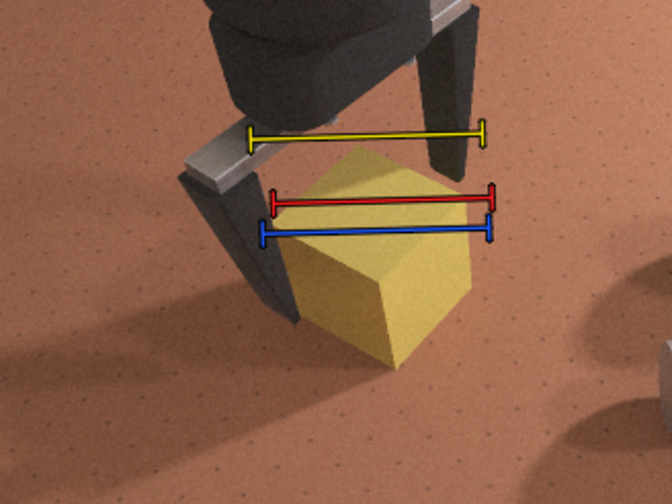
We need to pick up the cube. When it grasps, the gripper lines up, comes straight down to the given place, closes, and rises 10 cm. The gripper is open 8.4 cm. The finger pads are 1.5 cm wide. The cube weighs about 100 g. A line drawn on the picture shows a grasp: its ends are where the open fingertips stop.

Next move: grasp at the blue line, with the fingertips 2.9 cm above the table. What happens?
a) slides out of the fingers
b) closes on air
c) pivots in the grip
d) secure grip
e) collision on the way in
d
